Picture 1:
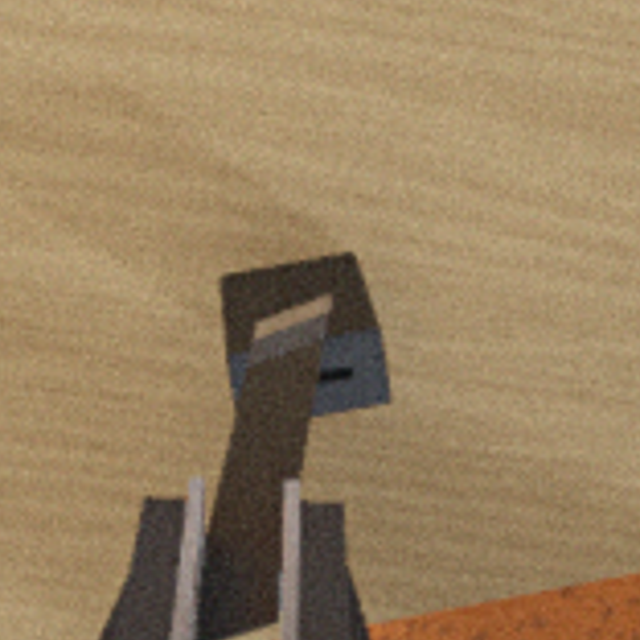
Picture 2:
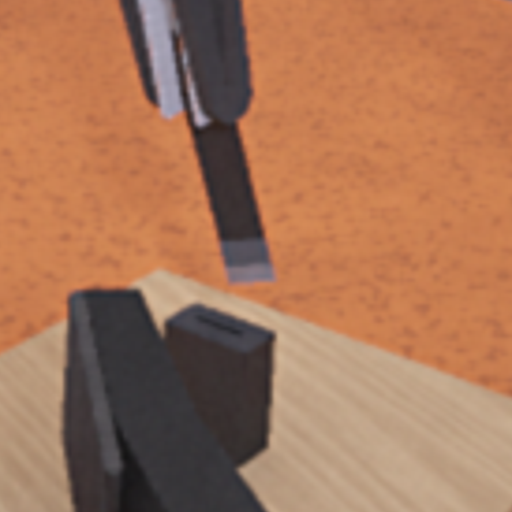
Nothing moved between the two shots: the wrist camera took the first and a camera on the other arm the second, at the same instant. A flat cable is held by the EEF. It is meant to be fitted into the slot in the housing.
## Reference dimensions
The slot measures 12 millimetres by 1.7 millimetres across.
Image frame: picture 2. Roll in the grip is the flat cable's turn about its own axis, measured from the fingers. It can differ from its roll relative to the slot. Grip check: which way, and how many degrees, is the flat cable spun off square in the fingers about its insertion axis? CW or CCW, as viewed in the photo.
CCW 28.1°
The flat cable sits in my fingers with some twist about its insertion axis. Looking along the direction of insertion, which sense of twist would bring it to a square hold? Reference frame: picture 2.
Clockwise
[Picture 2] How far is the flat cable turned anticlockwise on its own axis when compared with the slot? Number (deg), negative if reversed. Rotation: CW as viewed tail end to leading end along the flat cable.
18.2
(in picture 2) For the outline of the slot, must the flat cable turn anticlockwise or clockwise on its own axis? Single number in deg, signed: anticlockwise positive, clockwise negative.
-18.2
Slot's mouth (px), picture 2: [219, 324]
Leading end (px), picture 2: [252, 282]
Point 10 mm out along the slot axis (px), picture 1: [317, 416]
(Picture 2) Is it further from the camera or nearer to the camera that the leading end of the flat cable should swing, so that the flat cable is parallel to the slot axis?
Further
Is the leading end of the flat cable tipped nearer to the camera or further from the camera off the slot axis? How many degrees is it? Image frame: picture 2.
1.6° nearer
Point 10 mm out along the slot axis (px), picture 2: [220, 281]
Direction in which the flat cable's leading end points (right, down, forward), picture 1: [0.12, -0.31, 0.94]
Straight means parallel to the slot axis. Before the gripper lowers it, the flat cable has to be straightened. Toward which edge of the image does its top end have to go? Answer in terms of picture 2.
Right
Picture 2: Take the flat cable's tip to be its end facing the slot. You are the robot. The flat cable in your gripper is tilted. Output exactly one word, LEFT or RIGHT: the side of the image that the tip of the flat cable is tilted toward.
RIGHT
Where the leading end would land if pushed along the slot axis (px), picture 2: [251, 302]
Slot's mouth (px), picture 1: [309, 380]
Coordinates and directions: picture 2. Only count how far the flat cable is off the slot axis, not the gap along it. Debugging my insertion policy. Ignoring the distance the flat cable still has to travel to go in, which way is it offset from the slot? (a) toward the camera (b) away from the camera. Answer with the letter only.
b
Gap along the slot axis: 4.8 mm
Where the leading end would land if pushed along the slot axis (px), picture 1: [290, 296]
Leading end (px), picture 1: [293, 310]
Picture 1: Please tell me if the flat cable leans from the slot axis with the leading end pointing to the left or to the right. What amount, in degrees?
12.5° right
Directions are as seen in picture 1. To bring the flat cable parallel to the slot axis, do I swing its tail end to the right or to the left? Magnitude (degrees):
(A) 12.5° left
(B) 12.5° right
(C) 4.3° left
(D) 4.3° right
B
